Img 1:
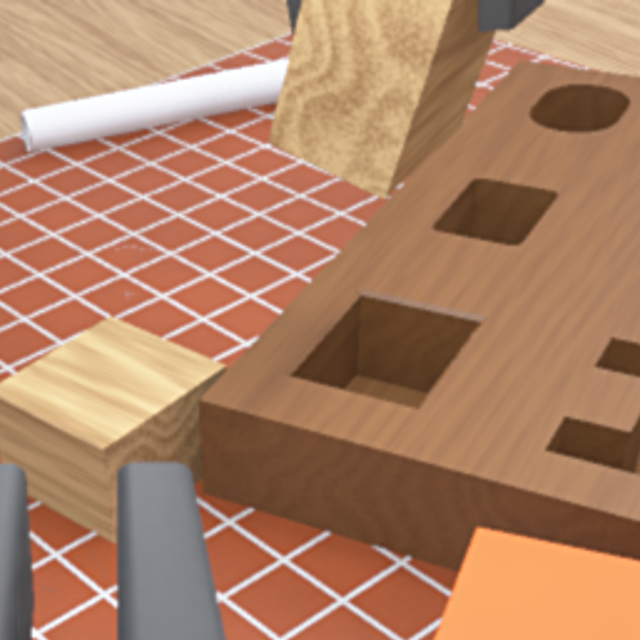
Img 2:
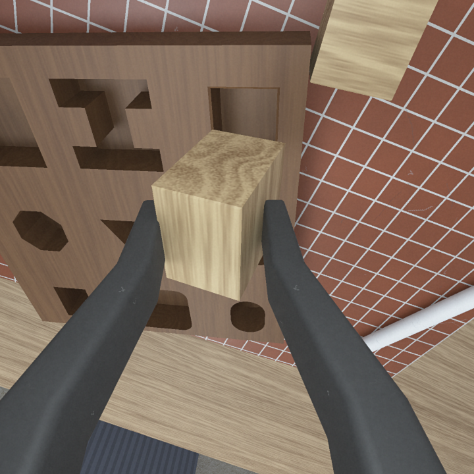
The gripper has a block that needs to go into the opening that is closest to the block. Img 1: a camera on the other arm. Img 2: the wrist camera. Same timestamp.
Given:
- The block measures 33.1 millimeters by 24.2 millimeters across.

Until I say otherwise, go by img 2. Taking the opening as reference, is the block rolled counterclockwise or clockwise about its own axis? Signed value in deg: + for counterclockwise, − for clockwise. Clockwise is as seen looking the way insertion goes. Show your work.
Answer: Across its leading end, its midline runs from (215, 174) to (279, 188)
Matched to the opening, that would run from (215, 175) to (279, 187)
So it's rolled about 2° clockwise
Answer: -2
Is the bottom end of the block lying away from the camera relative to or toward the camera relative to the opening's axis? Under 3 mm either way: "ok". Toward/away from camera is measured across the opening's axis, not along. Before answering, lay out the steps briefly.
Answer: Img 2: leading end at (246, 181), opening at (244, 131)
Img 1: leading end at (366, 136), opening at (387, 344)
Let g be the gap along the axis, d the offset away from img 2's camera, and s the offset to the right in img 2
s ≈ 5.3 mm
In img 2 it looks 15.4 mm out along the axis: 0.43 g + 0.9 d - 0.03 s = 15.4
In img 1 it looks 37.8 mm out along the axis: 0.85 g + 0.44 d + 0.29 s = 37.8
Solving: g = 44.8 mm, d = -4.1 mm
Answer: Toward
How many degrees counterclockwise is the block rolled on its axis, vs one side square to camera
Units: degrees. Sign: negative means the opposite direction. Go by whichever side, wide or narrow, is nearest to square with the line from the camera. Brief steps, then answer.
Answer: Across its leading end, its midline runs from (215, 174) to (279, 188)
Square to the camera, that would run from (219, 160) to (274, 201)
So it's rolled about 29° counterclockwise
Answer: 29
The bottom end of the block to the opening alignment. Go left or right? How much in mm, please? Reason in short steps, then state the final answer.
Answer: Leading end at (246, 181), opening at (244, 131)
Gap along the axis ≈ 44.6 mm
Pushed straight in, it lands at (257, 126)
Its miss has a component of 12.1 px right
Scale that way ≈ 2.29 px/mm
Offset = 12.1 / 2.29 = 5.3 mm
Answer: 5.3 mm left
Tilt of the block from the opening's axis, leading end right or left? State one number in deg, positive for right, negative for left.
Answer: 14
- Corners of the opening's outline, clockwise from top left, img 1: (361, 291), (481, 317), (416, 405), (288, 373)
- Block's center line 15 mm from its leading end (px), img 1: (389, 61)
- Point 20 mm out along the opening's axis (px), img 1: (393, 257)
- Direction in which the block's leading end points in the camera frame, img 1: [-0.15, 0.62, 0.77]
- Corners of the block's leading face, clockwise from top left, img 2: (214, 130), (284, 143), (275, 226), (216, 211)
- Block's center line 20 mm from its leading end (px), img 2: (223, 213)
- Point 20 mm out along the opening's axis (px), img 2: (238, 153)
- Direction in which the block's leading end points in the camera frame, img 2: [0.37, -0.60, 0.71]
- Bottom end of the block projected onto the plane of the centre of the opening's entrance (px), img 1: (355, 344)
